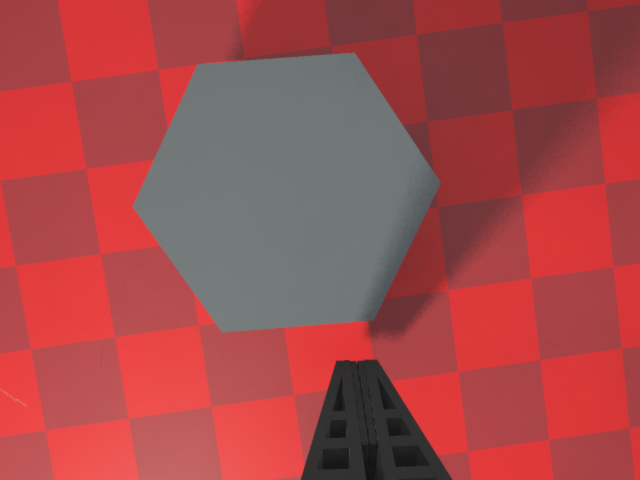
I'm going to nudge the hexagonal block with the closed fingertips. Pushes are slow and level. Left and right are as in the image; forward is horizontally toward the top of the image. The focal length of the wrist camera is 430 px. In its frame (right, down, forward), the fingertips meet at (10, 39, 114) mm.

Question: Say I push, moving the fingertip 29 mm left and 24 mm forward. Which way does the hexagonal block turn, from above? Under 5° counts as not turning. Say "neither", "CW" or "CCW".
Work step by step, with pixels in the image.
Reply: The push goes from (356, 385) to (245, 294).
In the image, it goes mostly left.
The center of mass is at (291, 197).
The push's line passes below the center of mass.
Pushing left, below the center of mass, turns it clockwise.
Answer: CW

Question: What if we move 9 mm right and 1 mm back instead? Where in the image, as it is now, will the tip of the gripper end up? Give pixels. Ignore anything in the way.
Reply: (390, 386)

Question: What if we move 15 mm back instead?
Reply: (355, 440)

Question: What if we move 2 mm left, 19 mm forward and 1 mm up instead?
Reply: (348, 316)
